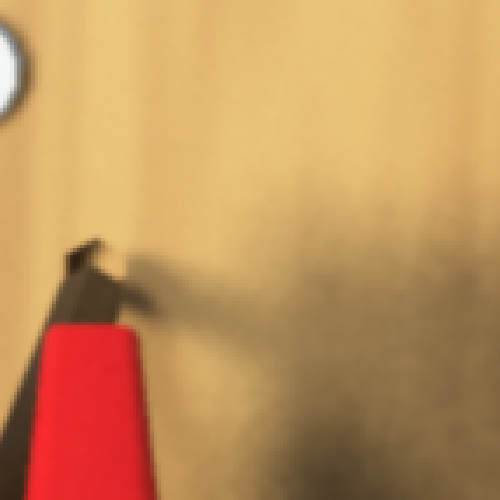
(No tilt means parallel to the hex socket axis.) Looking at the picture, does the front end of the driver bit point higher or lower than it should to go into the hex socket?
higher
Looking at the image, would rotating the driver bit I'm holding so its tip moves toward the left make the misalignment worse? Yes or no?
No
